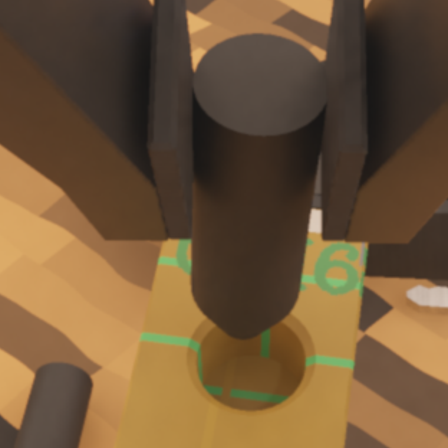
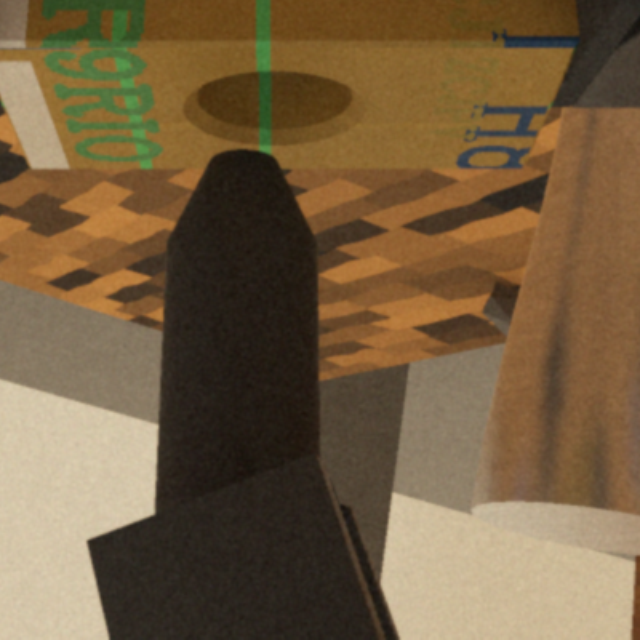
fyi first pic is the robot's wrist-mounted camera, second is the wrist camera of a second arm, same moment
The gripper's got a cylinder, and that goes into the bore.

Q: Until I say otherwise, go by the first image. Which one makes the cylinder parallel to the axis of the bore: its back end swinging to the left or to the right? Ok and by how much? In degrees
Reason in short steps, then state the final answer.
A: Tip at (242, 318)
30 mm back along its center line: (254, 169)
If it were straight, that would be at (242, 168)
The difference has a component of 12.6 px to the right
At about 9.58 px/mm, that's 12.6 / 9.58 = 1.3 mm
Its back end leans asin(1.3 / 30) = 2° that way, so its tip points to the left
Answer: Left, 2 degrees

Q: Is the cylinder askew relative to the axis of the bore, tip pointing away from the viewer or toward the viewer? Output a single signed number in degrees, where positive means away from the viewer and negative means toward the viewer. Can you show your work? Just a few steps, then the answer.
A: If it were straight, the cylinder would be seen about 31° from end-on
It's seen about 31° from end-on
Its back end leans 31 - 31 = 0°
Answer: 0

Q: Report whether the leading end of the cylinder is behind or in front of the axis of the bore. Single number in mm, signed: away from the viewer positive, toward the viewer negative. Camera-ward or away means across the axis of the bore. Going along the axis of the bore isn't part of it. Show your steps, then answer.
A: The first image: tip at (242, 318), bore at (251, 356)
The second image: tip at (243, 163), bore at (274, 110)
Let g be the gap along the axis, d the offset away from the first image's camera, and s the offset to the right in the first image
s ≈ -1.1 mm
In the first image it looks 4.7 mm out along the axis: 0.49 g + 0.87 d + 0.01 s = 4.7
In the second image it looks 4.7 mm out along the axis: 0.91 g + 0.06 d - 0.4 s = 4.7
Solving: g = 4.5 mm, d = 2.9 mm
Answer: 2.9
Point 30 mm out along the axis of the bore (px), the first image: (252, 216)
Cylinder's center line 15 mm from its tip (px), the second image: (240, 327)
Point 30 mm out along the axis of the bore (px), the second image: (273, 454)
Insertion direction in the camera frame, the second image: [0.00, -0.90, 0.44]
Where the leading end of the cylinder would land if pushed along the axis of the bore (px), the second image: (244, 117)
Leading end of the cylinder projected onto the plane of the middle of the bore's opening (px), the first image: (242, 336)
